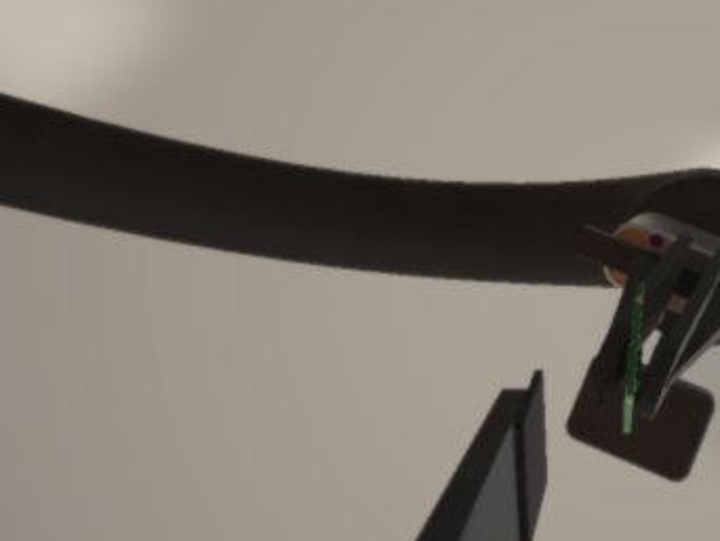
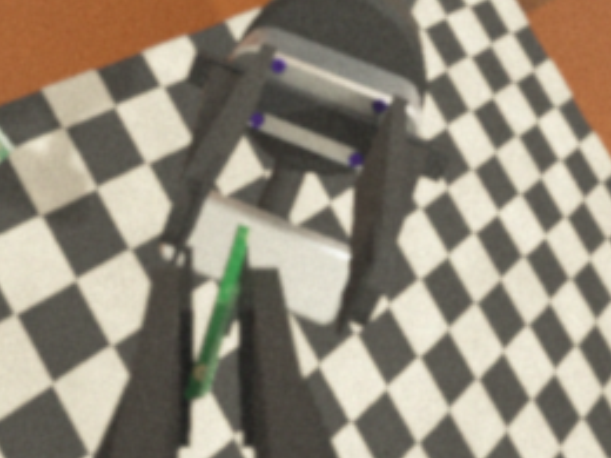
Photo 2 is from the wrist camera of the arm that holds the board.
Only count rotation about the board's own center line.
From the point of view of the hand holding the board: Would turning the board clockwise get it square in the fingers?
No
